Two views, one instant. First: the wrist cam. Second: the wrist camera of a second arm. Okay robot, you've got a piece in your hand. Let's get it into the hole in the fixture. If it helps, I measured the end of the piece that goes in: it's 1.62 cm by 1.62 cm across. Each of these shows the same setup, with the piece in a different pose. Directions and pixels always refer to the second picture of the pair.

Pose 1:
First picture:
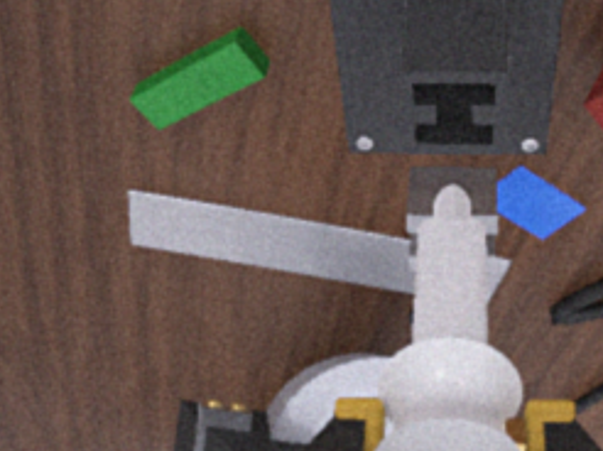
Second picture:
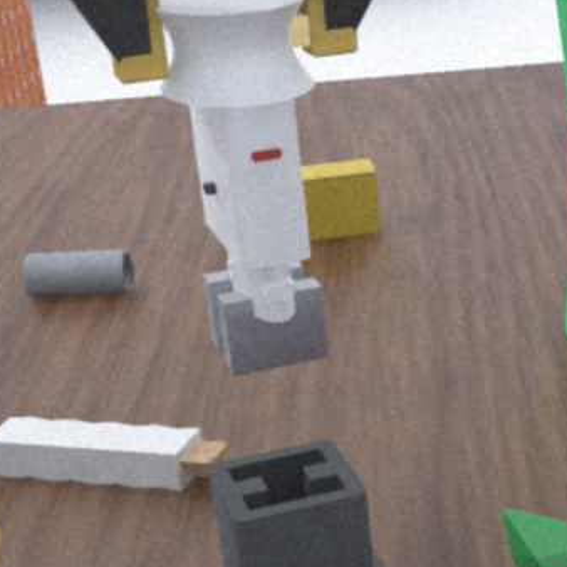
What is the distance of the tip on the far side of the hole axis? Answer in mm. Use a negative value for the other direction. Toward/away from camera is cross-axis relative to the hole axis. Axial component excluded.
0.0
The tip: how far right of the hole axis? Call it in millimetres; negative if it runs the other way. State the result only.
0.0
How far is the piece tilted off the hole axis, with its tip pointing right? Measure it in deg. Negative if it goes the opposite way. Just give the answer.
0
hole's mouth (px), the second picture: [285, 478]

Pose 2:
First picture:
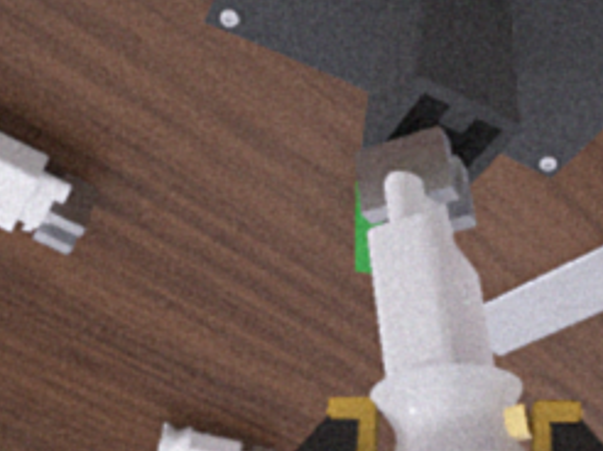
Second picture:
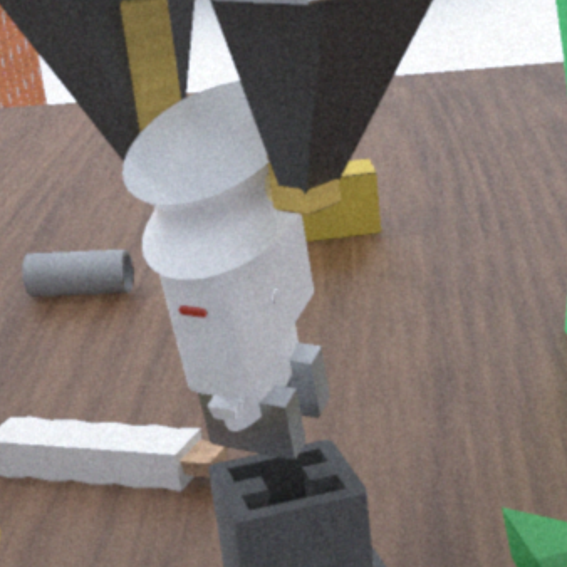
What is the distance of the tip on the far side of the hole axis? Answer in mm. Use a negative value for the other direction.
5.6
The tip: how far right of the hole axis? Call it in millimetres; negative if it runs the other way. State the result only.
-1.2
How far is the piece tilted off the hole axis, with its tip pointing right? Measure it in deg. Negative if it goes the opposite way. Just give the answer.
3
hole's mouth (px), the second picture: [285, 478]

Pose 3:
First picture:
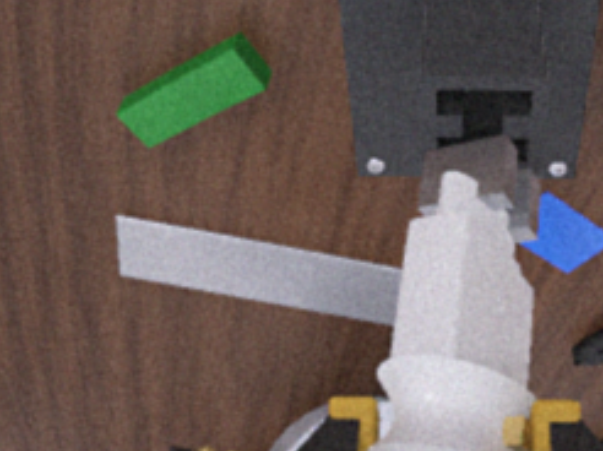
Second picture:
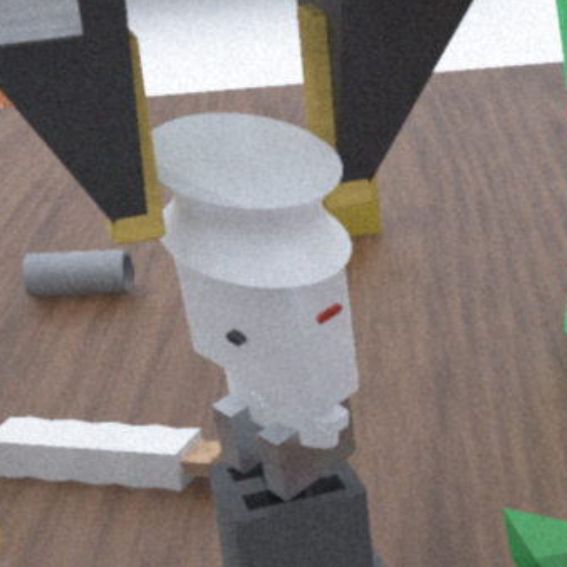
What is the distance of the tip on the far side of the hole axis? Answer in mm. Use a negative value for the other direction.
-4.4
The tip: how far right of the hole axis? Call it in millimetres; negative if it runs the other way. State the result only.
1.2
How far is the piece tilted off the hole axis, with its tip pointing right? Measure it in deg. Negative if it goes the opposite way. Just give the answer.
2
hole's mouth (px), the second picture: [285, 478]

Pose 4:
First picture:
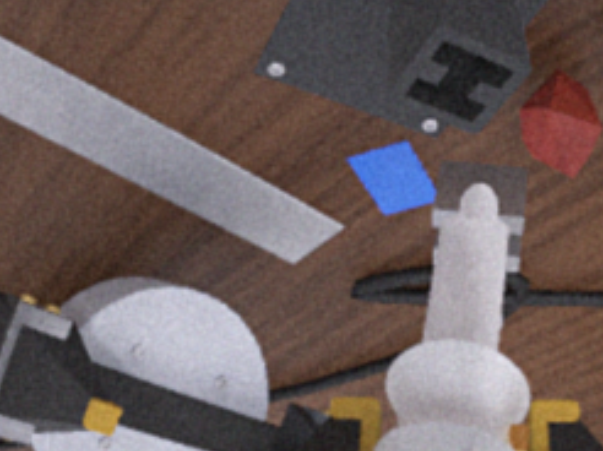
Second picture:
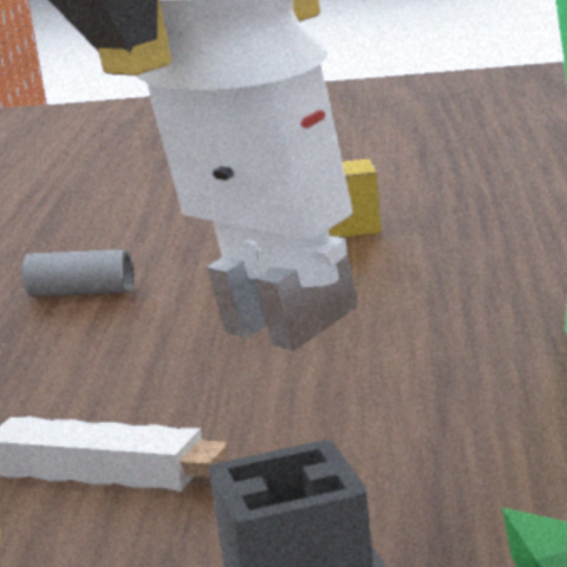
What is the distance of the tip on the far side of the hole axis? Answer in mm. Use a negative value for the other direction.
0.0
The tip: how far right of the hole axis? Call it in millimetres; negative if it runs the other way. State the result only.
4.3
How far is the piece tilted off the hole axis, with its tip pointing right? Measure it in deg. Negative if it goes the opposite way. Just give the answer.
7
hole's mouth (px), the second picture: [285, 478]
